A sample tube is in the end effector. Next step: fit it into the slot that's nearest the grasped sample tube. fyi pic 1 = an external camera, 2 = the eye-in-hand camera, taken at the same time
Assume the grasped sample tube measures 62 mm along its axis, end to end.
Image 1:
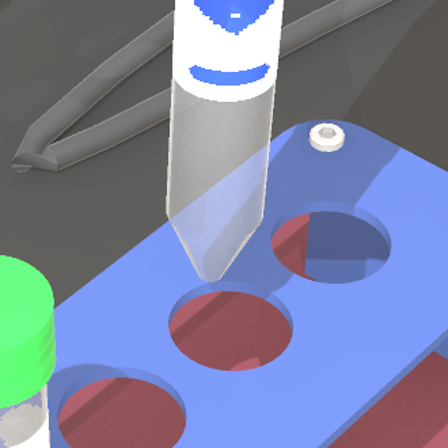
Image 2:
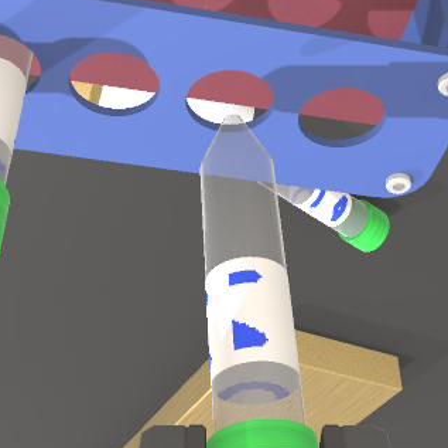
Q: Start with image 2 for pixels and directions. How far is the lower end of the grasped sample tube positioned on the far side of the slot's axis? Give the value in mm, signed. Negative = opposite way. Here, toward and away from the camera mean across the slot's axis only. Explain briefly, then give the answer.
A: Image 2: leading end at (232, 119), slot at (230, 102)
Image 1: leading end at (210, 274), slot at (230, 324)
Let g be the gap along the axis, d the offset away from image 2's camera, and s the offset to the right in image 2
s ≈ 0.3 mm
In image 2 it looks 2.9 mm out along the axis: 0.72 g + 0.69 d = 2.9
In image 1 it looks 6.0 mm out along the axis: 0.68 g - 0.31 d + 0.66 s = 6.0
Solving: g = 7.1 mm, d = -3.2 mm
So: -3.2
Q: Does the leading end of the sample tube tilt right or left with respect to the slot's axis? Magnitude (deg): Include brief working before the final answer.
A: Leading end at (232, 119)
50 mm back along its center line: (258, 413)
If it were straight, that would be at (235, 414)
The difference has a component of 23.3 px right
At about 7.98 px/mm, that's 23.3 / 7.98 = 2.9 mm
Its tail end leans asin(2.9 / 50) = 3° that way, so its leading end points left
So: left, 3°
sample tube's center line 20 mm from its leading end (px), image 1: (219, 145)
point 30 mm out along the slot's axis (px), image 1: (239, 142)
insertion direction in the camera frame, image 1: [0.07, 0.72, 0.69]
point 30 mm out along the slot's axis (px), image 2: (231, 248)
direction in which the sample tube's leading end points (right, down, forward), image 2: [-0.06, -0.69, 0.72]
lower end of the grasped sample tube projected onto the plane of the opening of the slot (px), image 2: (232, 89)
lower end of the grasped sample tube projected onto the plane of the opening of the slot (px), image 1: (208, 313)
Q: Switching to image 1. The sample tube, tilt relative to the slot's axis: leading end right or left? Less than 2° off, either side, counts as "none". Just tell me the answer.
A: none
